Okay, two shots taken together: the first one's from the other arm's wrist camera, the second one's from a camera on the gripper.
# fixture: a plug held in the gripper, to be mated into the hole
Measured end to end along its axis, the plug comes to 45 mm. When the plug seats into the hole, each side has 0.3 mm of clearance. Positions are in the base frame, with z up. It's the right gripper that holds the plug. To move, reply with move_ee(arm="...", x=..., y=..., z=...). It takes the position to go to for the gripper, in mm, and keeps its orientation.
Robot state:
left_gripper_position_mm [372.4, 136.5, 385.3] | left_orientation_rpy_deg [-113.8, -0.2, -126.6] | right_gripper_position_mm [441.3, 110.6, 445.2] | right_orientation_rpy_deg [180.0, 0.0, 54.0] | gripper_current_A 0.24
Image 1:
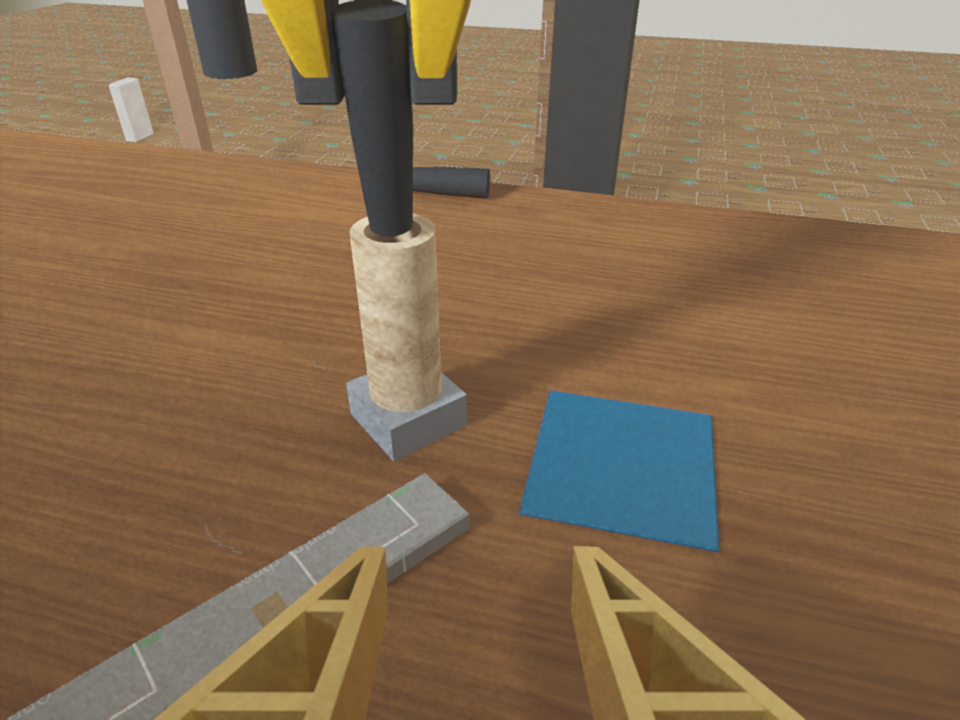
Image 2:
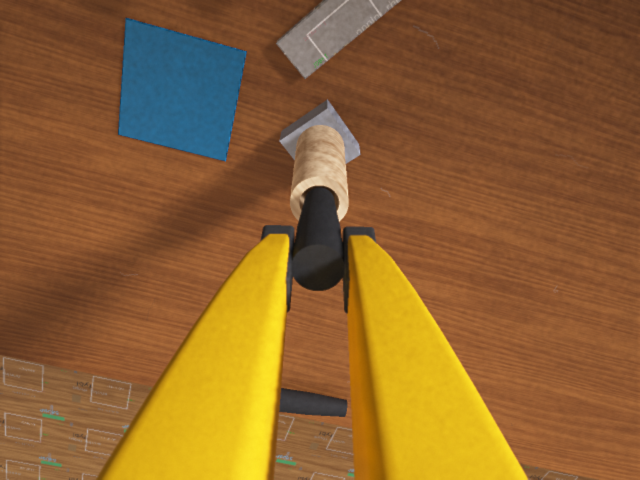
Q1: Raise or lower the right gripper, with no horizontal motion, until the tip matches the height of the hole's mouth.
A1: move_ee(arm="right", x=441.3, y=110.6, z=443.1)
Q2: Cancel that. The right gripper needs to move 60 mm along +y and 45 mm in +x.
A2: move_ee(arm="right", x=486.3, y=170.6, z=445.2)
